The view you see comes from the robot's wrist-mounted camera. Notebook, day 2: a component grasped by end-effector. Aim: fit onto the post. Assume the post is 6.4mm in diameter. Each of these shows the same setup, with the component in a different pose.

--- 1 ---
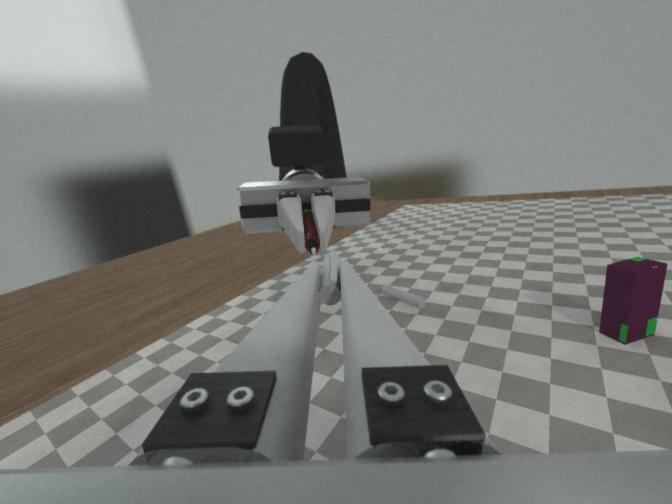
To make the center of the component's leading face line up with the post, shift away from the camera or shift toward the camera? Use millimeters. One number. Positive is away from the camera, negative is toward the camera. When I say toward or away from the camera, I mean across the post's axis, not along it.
-6.1
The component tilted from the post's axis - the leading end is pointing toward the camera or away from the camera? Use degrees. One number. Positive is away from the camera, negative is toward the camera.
4
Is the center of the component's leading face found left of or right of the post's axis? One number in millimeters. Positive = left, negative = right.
-9.3
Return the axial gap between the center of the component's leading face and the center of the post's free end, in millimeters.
3.3 mm

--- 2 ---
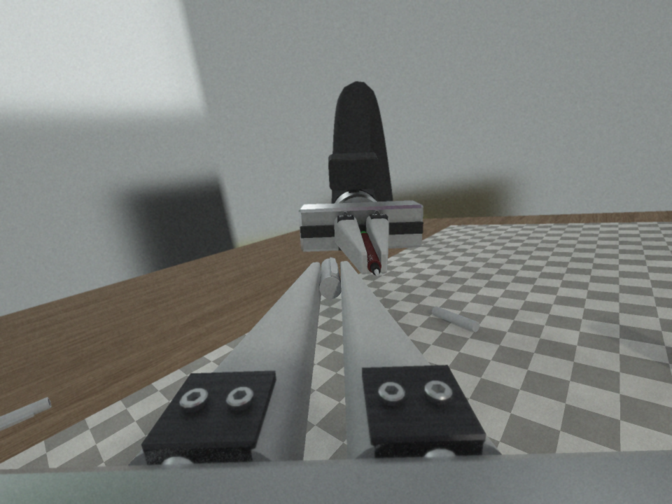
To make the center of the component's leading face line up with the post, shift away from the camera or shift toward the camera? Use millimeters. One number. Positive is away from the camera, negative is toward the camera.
15.3
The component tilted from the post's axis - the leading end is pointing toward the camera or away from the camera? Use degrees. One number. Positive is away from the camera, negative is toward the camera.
8
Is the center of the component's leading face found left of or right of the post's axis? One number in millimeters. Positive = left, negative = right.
29.1
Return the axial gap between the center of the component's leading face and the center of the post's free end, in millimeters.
12.8 mm

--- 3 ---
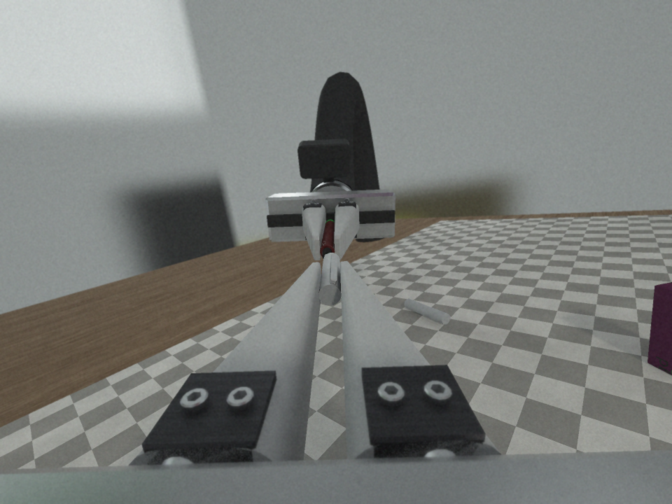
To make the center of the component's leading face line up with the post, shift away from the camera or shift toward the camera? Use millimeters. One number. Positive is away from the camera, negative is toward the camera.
0.5
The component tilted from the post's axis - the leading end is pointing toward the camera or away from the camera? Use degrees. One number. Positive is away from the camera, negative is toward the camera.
0
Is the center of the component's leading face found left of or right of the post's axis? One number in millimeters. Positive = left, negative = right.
-3.2
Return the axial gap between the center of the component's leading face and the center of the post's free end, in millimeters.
2.5 mm

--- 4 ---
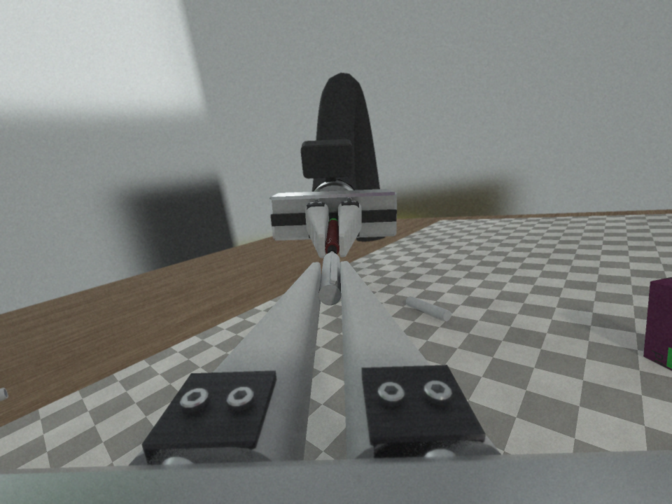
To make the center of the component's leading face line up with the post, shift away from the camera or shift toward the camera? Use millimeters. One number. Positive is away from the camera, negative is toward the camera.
0.0
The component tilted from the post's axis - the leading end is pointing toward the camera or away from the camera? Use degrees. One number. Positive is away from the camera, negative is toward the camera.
0
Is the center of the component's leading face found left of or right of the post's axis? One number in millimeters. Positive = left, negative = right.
0.0
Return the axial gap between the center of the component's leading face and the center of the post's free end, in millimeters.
8.0 mm

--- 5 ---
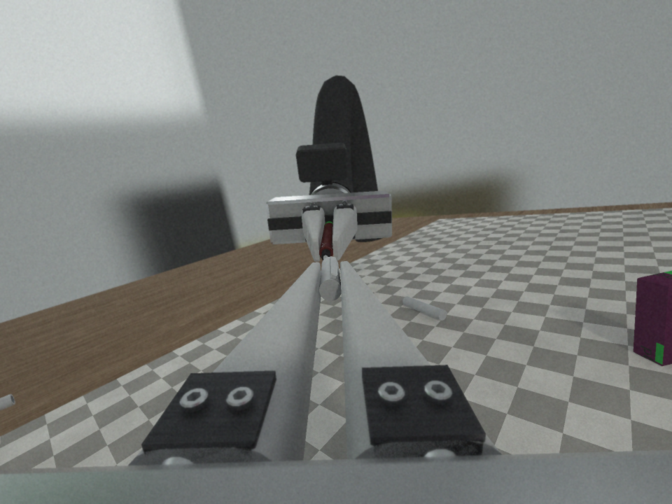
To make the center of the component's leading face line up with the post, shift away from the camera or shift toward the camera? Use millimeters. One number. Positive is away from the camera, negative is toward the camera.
1.5
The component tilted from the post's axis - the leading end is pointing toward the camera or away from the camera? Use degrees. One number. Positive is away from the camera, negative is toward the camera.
6
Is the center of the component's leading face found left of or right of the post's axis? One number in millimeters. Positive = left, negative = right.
-3.2
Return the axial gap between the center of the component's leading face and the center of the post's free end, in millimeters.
12.1 mm

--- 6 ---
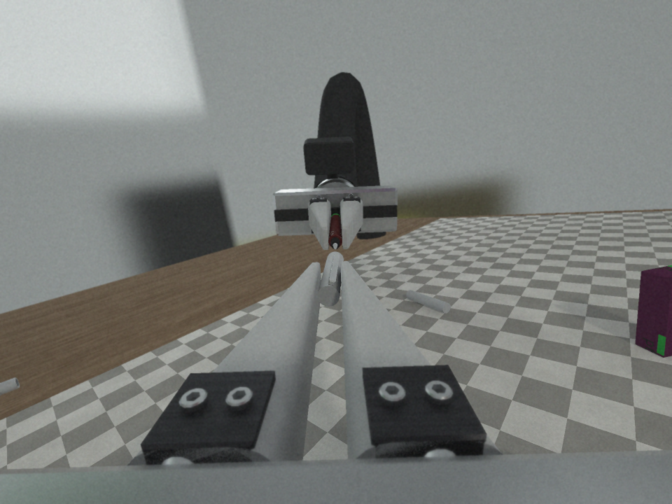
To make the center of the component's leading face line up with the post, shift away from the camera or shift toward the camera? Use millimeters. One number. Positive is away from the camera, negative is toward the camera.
-2.6
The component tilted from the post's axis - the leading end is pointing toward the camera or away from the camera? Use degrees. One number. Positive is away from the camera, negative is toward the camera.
-1
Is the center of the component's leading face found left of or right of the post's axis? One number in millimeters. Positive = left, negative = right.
-0.2
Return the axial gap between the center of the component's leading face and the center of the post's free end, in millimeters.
16.8 mm

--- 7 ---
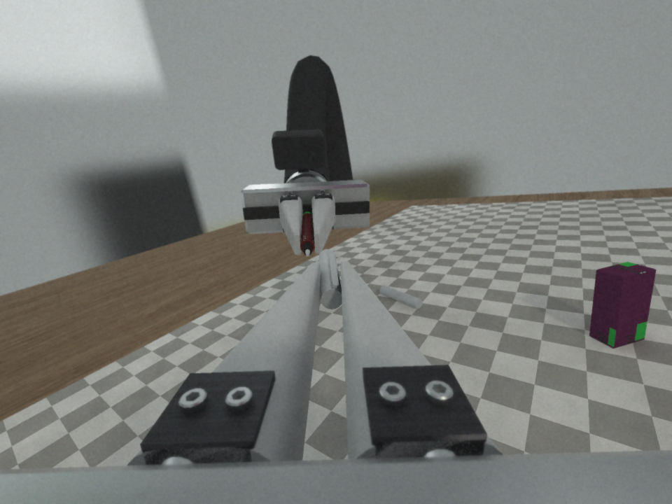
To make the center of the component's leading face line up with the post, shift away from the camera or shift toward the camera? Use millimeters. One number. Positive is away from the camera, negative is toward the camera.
2.0
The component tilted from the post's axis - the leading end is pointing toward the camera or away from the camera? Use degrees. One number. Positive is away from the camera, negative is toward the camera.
-2
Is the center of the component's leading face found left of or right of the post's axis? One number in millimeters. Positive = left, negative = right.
-12.0
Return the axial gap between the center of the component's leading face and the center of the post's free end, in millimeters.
11.9 mm

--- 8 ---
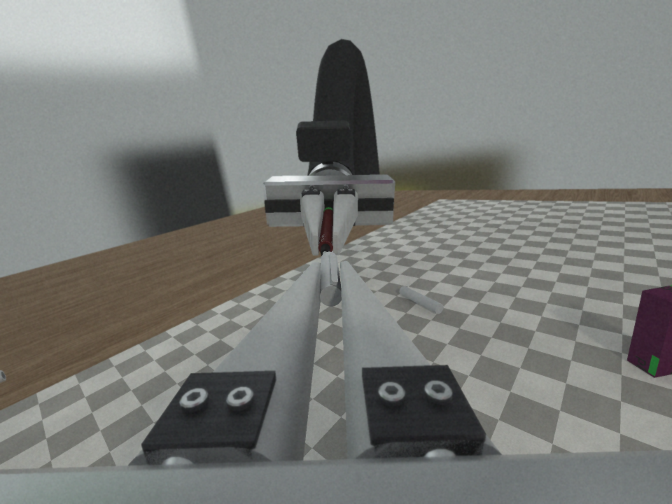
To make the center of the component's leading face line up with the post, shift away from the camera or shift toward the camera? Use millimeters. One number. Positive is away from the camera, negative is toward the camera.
0.9
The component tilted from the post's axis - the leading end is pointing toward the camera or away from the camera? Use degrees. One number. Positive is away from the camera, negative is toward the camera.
5
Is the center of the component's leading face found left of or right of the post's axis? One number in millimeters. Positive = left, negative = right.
-2.8
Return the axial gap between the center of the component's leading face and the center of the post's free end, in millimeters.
4.5 mm
